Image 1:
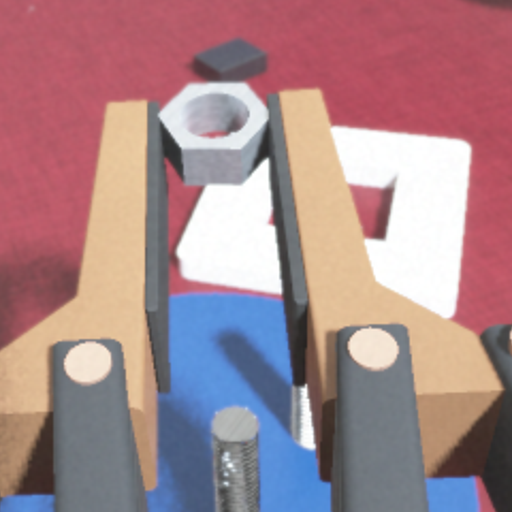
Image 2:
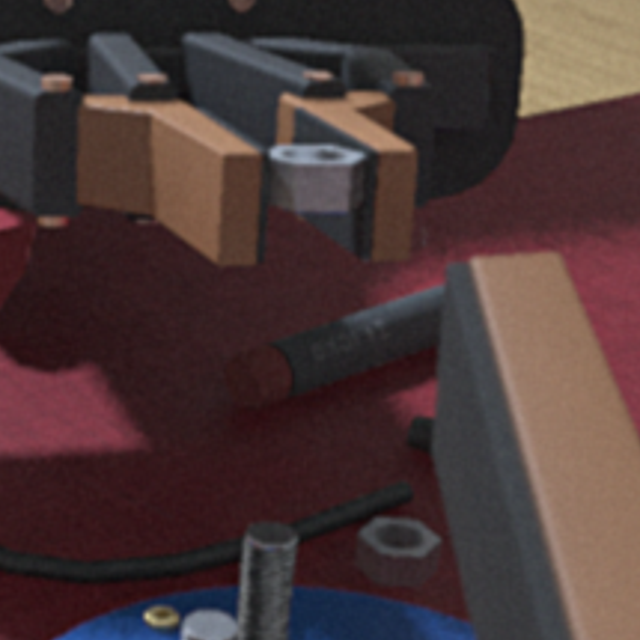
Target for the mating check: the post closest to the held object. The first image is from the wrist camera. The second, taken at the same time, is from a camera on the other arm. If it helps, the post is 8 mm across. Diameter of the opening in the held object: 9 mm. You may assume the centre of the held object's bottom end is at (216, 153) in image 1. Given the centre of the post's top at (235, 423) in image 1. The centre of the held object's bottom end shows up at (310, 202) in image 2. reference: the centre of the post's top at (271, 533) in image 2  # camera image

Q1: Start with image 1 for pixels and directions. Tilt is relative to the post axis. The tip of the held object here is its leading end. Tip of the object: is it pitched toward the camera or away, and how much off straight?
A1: Away, 8.8°

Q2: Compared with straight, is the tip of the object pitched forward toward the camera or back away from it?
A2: The tip is pitched back away from the camera.

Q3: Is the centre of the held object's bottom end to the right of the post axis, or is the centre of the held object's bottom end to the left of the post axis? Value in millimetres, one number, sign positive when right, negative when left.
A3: -1.1

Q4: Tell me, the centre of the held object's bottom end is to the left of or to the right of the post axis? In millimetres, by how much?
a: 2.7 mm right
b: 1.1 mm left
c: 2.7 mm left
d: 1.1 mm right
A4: b

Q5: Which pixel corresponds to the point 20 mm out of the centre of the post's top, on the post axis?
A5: (231, 335)

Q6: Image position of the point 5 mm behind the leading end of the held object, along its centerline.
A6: (215, 125)

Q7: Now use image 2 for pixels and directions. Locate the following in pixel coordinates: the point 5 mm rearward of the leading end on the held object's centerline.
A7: (313, 167)

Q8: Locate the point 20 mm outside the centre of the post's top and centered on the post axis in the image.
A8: (282, 416)

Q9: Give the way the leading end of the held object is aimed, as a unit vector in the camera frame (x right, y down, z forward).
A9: [-0.01, 0.95, 0.30]

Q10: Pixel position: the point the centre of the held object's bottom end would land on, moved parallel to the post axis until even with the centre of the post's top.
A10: (278, 533)

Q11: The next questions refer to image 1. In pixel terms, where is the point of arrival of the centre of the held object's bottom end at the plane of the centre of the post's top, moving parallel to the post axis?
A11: (228, 424)
